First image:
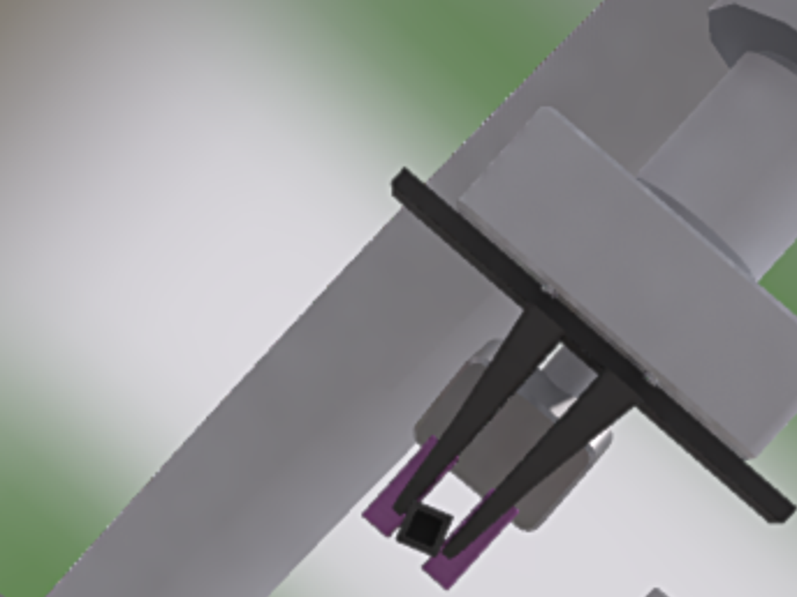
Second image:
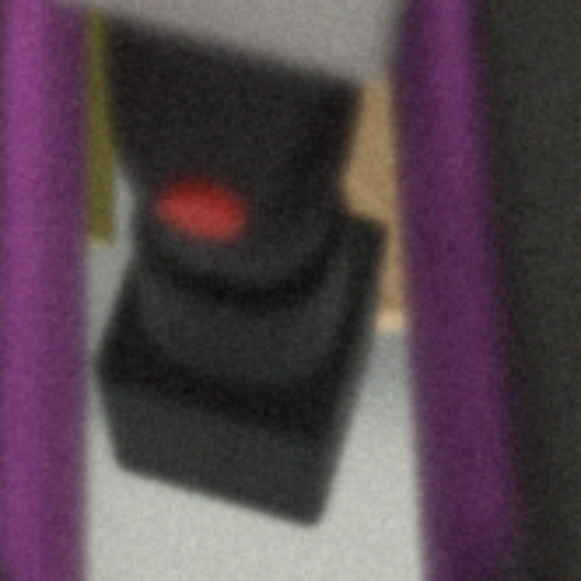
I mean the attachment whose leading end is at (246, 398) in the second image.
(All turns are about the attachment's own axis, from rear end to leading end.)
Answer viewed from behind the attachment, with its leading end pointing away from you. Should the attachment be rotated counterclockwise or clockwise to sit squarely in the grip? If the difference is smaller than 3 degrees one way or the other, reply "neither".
Counterclockwise
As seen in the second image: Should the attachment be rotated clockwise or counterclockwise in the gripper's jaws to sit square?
Counterclockwise
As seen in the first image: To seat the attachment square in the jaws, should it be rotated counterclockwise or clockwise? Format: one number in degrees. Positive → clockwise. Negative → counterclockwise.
+18.9
